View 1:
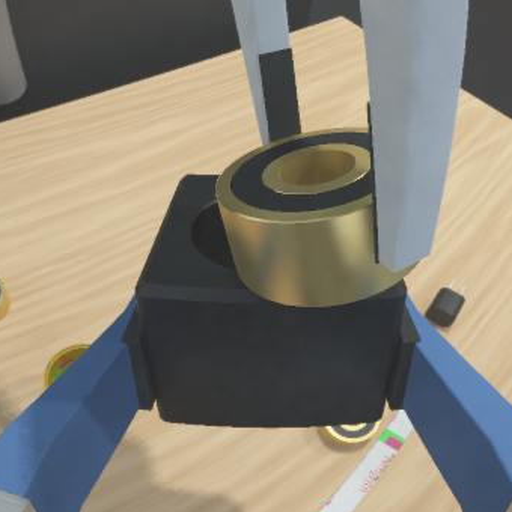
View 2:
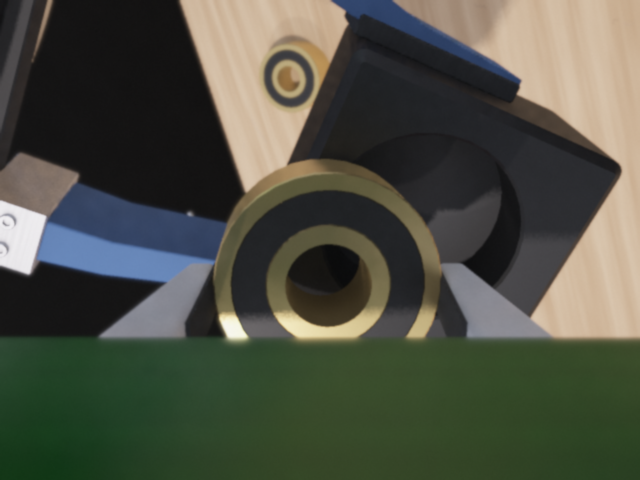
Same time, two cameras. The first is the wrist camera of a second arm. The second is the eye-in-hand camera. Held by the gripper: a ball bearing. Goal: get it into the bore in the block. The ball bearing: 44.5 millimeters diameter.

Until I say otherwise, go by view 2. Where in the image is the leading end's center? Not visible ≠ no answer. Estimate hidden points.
(322, 259)
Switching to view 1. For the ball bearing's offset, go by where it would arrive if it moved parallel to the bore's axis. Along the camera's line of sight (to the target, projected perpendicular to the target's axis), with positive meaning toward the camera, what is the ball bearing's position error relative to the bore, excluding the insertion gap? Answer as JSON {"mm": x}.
{"mm": 18.5}
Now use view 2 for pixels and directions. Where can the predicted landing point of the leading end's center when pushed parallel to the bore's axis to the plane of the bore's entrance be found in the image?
(322, 247)
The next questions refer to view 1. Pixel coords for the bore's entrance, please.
(275, 225)
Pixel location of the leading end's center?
(331, 243)
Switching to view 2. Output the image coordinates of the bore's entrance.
(422, 232)
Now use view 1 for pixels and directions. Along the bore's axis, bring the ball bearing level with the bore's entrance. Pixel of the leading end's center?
(329, 265)
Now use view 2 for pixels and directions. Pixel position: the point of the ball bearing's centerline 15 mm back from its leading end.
(326, 278)
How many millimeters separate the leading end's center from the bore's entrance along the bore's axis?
6.2 mm
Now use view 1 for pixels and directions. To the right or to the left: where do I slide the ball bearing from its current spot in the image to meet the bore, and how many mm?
To the left, 13.8 mm
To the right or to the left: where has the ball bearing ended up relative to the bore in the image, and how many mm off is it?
To the right, 13.8 mm
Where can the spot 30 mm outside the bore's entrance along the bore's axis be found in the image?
(276, 122)
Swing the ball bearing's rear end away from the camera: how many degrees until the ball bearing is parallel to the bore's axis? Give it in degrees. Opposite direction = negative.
+1.3
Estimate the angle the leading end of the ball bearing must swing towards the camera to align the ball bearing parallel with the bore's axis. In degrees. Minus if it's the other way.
+1.3
